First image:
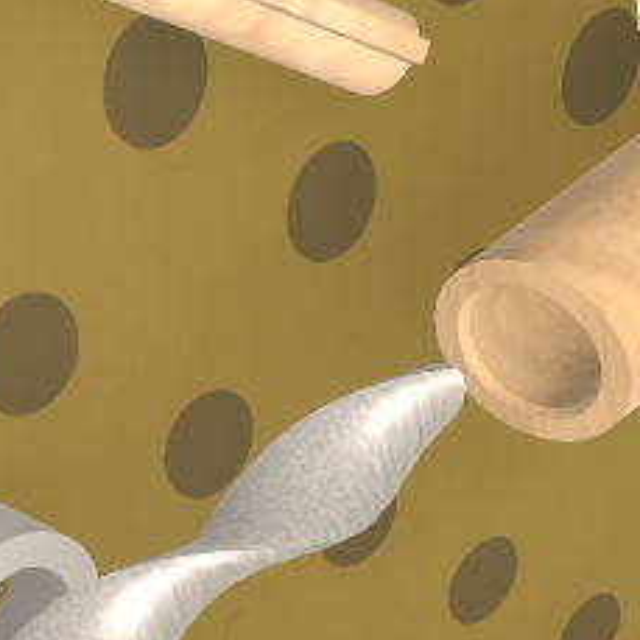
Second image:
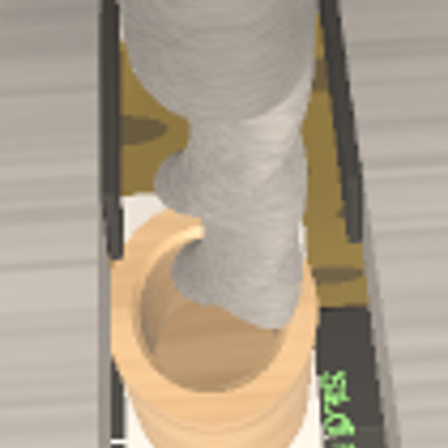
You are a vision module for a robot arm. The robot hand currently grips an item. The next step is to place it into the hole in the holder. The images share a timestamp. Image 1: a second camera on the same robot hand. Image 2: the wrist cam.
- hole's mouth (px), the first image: [526, 352]
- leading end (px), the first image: [432, 399]
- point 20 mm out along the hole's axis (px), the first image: [377, 467]
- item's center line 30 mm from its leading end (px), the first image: [193, 577]
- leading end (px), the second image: [237, 282]
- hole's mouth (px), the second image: [210, 307]
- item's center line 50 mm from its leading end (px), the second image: [227, 125]
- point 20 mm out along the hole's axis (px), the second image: [204, 264]
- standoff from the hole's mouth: 12.3 mm
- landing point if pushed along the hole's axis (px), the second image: [239, 308]
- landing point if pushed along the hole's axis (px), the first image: [524, 328]

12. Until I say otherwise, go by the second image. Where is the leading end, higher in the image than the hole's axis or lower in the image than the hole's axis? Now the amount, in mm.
lower, 0.1 mm

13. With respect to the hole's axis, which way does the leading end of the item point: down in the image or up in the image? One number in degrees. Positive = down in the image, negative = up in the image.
1

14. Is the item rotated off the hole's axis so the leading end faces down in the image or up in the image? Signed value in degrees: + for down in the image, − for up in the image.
1

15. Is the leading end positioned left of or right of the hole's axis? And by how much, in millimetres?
right, 2.9 mm

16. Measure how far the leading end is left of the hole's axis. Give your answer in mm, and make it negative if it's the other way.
-2.9

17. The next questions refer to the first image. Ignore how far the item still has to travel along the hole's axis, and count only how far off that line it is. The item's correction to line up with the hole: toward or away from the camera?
Away
